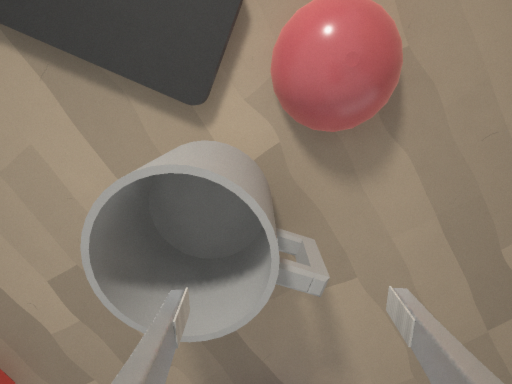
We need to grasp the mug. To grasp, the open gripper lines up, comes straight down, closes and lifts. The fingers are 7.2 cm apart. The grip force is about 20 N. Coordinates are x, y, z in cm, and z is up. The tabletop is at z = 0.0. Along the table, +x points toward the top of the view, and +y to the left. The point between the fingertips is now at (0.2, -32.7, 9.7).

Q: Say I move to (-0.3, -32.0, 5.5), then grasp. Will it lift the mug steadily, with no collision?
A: Yes
